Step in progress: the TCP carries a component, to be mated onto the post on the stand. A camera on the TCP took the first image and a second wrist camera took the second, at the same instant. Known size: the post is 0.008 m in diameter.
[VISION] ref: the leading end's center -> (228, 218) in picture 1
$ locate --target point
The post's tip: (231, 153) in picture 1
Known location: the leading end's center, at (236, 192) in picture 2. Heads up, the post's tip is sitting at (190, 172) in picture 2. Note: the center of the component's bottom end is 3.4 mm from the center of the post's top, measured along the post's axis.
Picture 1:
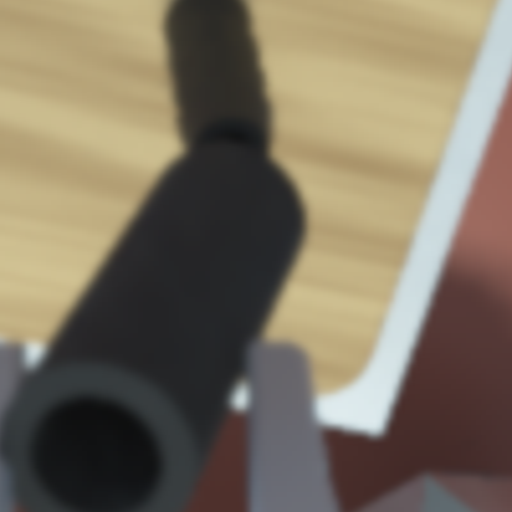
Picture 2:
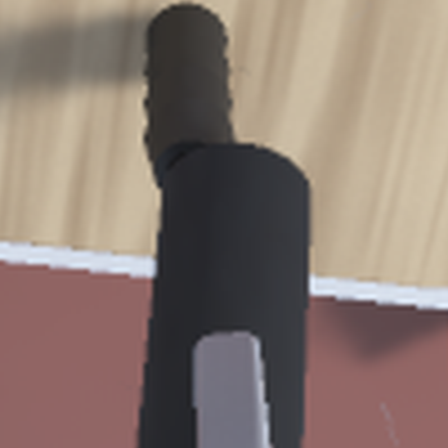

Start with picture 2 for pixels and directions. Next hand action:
Swing the component's rear end 5 deg to the right and 16 deg toward the viewer, pivoting on its leading end. Move the component 3.8 mm to the left. Then push it straight on.
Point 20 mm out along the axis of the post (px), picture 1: (254, 277)
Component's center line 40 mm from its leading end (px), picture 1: (103, 443)
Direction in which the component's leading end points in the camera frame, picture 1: [0.20, -0.42, 0.89]
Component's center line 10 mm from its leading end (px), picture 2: (230, 282)
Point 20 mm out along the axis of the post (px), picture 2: (194, 301)
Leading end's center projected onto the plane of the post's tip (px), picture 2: (235, 172)
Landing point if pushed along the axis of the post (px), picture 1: (224, 198)

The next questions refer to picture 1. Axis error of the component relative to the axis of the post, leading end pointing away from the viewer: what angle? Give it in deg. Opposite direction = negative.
9

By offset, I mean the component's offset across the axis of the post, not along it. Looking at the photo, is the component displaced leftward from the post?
Yes

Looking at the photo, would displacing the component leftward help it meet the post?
No

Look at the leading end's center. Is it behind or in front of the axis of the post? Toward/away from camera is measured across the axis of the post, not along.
Behind

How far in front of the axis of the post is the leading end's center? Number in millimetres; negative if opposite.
-3.7
